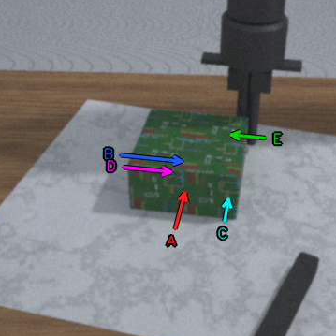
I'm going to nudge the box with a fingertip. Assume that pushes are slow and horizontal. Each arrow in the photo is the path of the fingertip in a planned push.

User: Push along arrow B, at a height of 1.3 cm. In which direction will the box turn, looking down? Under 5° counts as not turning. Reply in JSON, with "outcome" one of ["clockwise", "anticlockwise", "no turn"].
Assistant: {"outcome": "clockwise"}
